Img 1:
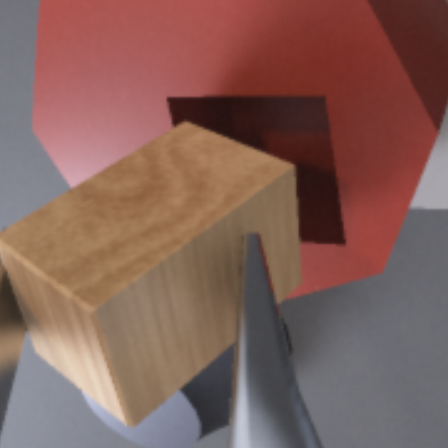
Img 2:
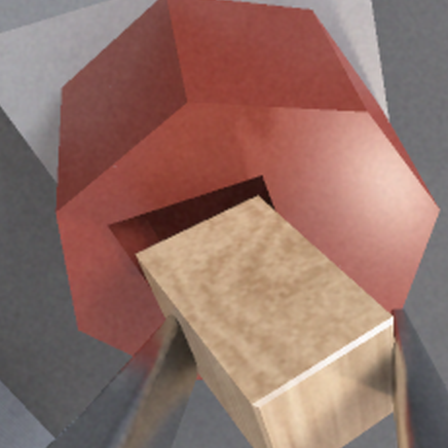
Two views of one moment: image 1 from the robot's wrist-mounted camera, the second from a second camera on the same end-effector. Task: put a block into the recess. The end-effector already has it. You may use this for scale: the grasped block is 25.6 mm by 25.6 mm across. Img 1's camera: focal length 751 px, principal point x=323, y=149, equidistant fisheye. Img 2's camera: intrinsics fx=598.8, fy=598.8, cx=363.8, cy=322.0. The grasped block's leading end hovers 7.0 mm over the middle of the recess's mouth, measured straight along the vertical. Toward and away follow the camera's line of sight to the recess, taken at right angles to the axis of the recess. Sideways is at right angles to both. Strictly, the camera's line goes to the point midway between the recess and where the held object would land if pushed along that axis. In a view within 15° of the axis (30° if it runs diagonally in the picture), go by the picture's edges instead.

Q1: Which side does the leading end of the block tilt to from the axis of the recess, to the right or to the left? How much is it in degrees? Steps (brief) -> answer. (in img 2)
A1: Leading end at x=214, y=271
30 mm back along its center line: x=294, y=360
If it were straight, that would be at x=237, y=390
The difference has a component of 61.3 px to the right
At about 5.8 px/mm, that's 61.3 / 5.8 = 10.6 mm
Its tail end leans asin(10.6 / 30) = 21° that way, so its leading end points to the left
So: left, 21°
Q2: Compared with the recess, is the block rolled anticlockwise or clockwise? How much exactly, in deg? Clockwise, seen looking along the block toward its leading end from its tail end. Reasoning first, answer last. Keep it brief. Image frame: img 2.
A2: Across its leading end, its midline runs from x=159, y=299 to x=265, y=245
Matched to the recess, that would run from x=162, y=304 to x=263, y=239
So it's rolled about 7° clockwise
So: clockwise, 7°
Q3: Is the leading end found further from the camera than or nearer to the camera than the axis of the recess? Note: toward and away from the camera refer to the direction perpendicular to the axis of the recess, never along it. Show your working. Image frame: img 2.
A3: Img 2: leading end at x=214, y=271, recess at x=214, y=254
Img 1: leading end at x=245, y=200, recess at x=256, y=172
Let g be the gap along the axis, d the offset away from img 2's camera, and s the offset to the right in img 2
s ≈ -0.5 mm
In img 2 it looks 3.3 mm out along the axis: 0.68 g + 0.74 d = 3.3
In img 1 it looks 5.4 mm out along the axis: 0.61 g - 0.71 d + 0.36 s = 5.4
Solving: g = 6.9 mm, d = -1.9 mm
So: nearer
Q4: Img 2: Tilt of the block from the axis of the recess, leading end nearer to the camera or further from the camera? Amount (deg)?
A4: further, 5°
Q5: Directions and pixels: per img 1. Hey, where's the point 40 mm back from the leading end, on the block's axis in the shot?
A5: x=73, y=324
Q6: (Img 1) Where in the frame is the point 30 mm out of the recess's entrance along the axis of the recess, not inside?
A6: x=190, y=267
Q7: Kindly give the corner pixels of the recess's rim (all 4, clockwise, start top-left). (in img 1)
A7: x=166, y=96, x=325, y=95, x=346, y=245, x=199, y=235
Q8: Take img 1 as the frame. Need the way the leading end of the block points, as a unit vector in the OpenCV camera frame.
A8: [0.60, -0.44, 0.67]
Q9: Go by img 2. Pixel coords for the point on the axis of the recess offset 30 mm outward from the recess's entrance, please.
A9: x=235, y=365
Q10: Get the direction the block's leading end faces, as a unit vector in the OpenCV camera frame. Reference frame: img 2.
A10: [-0.61, -0.57, 0.55]
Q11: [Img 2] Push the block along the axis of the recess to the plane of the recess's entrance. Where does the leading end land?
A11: x=210, y=248
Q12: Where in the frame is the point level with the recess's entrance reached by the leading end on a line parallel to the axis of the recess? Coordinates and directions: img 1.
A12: x=258, y=181
